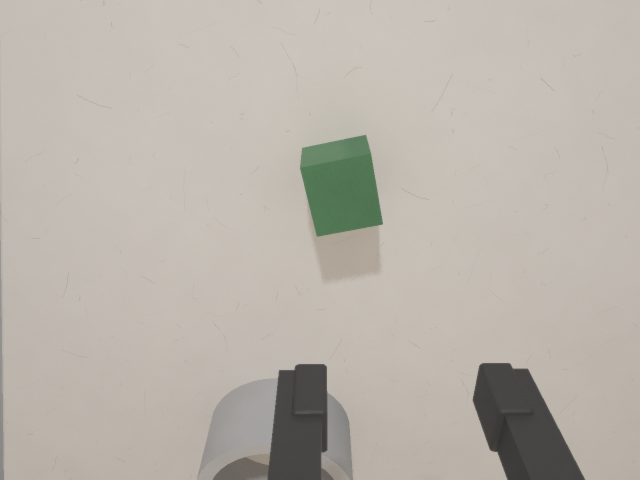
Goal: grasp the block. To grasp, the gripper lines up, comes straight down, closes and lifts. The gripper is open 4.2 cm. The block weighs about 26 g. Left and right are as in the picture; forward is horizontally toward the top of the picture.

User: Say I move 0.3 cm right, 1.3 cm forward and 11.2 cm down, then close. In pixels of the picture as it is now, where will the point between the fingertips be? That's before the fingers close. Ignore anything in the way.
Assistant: (375, 187)

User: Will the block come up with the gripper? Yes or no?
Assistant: No
